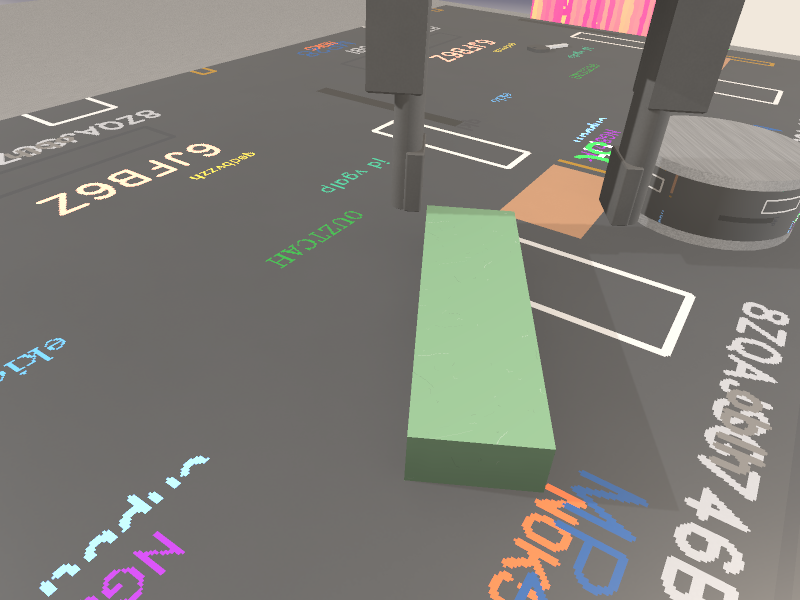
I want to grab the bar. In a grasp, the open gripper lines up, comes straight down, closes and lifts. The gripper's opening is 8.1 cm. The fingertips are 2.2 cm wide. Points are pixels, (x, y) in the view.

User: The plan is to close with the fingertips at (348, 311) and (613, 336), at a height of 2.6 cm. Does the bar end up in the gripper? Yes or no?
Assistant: No
